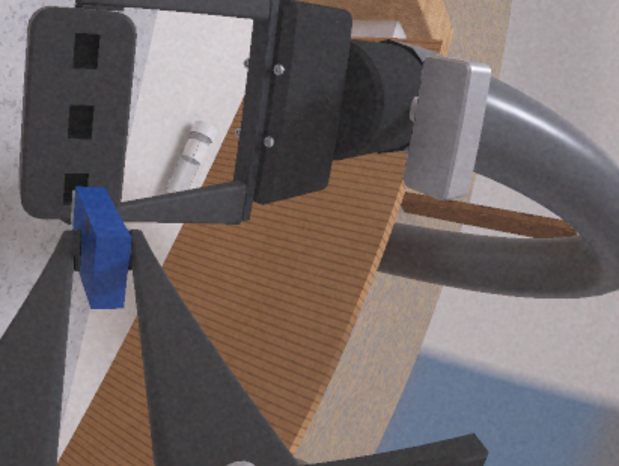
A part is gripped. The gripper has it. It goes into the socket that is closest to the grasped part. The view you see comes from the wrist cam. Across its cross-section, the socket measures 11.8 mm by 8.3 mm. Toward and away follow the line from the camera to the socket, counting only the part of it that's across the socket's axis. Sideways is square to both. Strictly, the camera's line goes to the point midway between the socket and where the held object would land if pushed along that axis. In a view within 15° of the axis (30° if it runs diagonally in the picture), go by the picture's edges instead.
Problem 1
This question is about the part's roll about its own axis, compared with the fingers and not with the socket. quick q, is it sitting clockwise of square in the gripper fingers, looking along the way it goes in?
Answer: yes
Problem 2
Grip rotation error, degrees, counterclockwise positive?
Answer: -5°
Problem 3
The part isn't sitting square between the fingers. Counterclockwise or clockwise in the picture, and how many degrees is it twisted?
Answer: Clockwise, 5°
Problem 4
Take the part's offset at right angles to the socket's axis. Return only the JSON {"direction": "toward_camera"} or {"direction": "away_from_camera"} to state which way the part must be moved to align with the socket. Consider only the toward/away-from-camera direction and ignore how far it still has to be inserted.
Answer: {"direction": "toward_camera"}
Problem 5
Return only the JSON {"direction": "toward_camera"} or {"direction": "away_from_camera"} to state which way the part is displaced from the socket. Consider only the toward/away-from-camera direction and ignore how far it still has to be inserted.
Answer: {"direction": "away_from_camera"}
